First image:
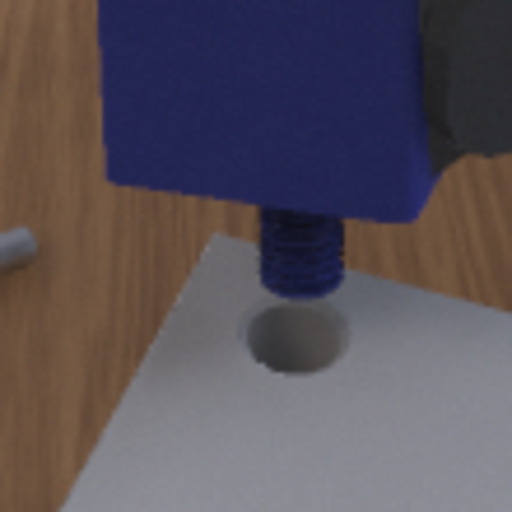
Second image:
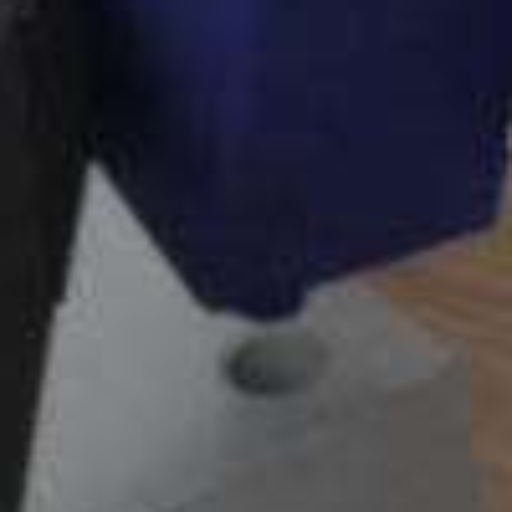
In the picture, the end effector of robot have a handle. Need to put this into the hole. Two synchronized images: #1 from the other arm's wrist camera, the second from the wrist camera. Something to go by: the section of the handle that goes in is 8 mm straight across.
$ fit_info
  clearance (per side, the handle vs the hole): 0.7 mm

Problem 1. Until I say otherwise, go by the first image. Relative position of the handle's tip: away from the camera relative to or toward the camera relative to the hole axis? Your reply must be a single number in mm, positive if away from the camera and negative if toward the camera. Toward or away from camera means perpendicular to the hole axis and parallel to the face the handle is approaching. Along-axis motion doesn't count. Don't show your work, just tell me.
-0.1
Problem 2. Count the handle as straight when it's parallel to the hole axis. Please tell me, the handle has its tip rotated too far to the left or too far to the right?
Too far to the right.
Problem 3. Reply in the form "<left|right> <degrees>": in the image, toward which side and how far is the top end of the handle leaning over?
left 5
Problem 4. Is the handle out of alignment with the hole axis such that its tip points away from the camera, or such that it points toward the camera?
toward
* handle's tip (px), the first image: (301, 280)
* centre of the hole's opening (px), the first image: (294, 332)
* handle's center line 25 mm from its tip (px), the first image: (300, 23)
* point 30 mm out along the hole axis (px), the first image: (319, 80)
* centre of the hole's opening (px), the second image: (276, 357)
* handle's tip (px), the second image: (262, 295)
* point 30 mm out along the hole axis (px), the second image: (222, 68)
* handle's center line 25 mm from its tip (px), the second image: (290, 64)
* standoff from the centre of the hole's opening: 7.2 mm
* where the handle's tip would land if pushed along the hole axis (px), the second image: (274, 358)
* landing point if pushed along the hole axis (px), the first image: (296, 333)
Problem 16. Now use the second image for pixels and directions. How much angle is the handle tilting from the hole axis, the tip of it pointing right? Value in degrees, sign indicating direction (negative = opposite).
-13
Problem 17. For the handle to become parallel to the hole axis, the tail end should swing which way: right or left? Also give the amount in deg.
left, 13°
